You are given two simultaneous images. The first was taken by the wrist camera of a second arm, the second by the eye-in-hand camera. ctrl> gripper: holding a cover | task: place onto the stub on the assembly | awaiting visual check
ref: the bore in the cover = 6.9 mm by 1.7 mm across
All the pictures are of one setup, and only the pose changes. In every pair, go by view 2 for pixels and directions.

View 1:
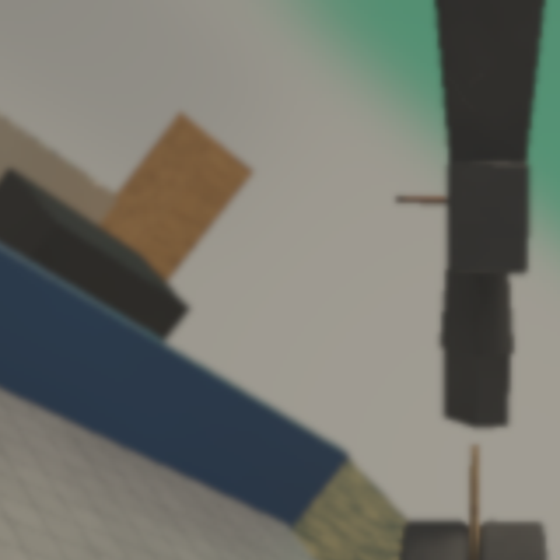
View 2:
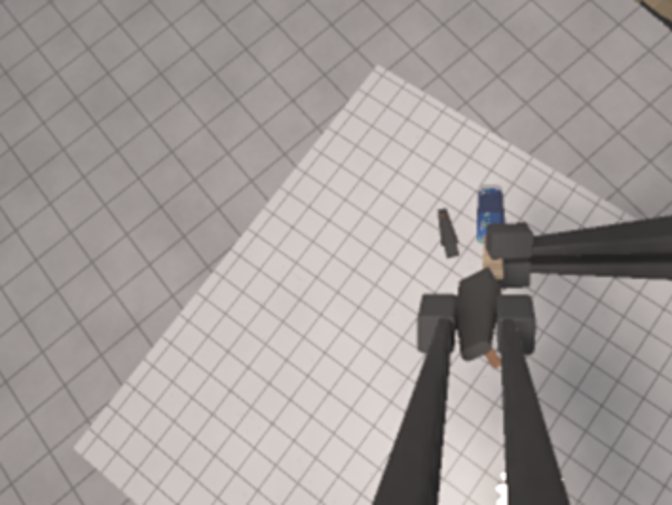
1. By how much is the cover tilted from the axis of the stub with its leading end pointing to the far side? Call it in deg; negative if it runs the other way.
0
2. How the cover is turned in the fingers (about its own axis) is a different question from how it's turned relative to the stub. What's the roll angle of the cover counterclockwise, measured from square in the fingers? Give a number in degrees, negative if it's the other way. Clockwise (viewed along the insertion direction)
29
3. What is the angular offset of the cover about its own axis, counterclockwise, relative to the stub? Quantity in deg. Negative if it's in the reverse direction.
29
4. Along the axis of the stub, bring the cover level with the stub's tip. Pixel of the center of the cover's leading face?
[477, 276]
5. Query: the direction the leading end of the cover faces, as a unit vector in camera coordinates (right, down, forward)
[0.00, -0.42, 0.91]
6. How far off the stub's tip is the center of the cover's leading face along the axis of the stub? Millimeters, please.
3.0 mm

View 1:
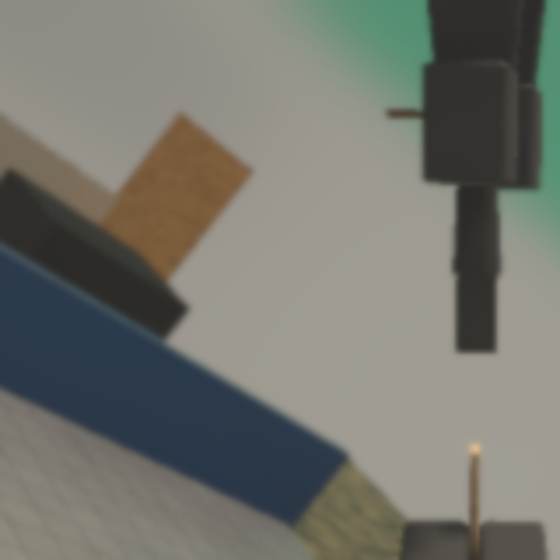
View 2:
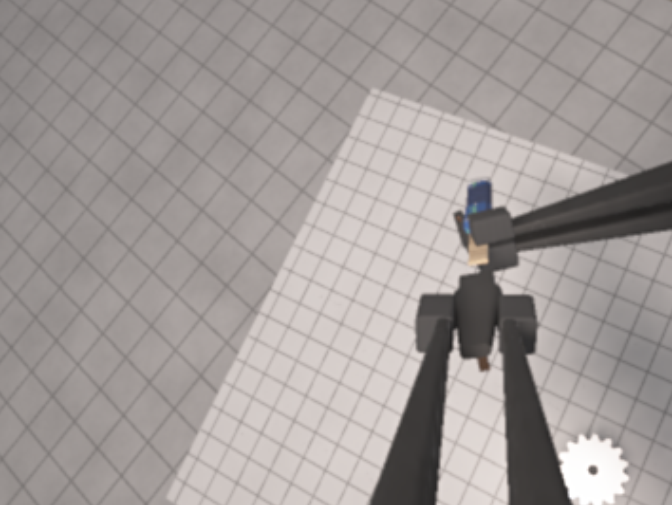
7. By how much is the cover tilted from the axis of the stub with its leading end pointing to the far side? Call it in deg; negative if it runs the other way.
0
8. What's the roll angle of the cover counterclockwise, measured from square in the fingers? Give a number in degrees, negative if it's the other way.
12
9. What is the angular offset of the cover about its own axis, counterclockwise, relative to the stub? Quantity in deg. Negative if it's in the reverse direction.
0
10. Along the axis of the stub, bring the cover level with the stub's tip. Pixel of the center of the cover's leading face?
[478, 261]
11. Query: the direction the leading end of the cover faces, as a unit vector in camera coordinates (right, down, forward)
[0.01, -0.43, 0.91]
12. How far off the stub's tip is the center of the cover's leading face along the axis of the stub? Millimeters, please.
14.4 mm

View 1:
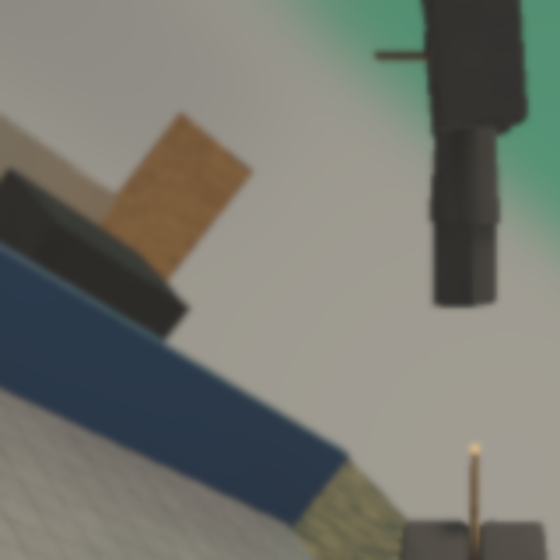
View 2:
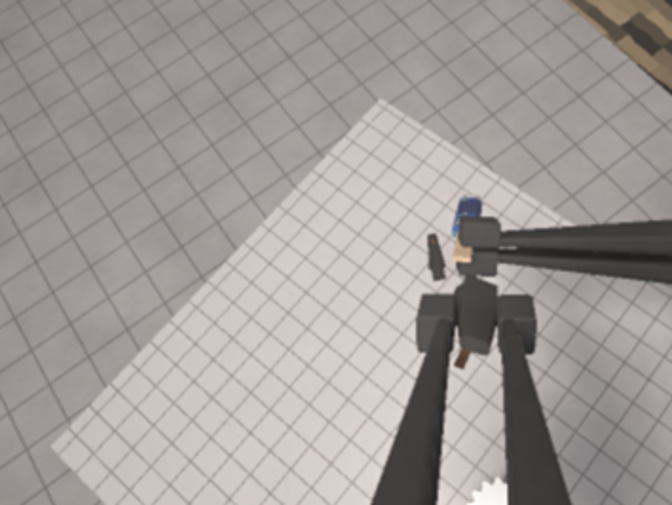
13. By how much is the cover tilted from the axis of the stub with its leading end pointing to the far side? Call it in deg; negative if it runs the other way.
0
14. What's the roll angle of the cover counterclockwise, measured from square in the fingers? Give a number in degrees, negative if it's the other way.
-22
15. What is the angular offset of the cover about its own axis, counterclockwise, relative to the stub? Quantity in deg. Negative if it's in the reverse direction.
-19
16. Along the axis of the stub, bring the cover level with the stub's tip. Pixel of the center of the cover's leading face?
[480, 265]
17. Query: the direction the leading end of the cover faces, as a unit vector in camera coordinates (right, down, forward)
[0.02, -0.34, 0.94]
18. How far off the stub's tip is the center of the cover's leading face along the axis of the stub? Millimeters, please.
21.3 mm
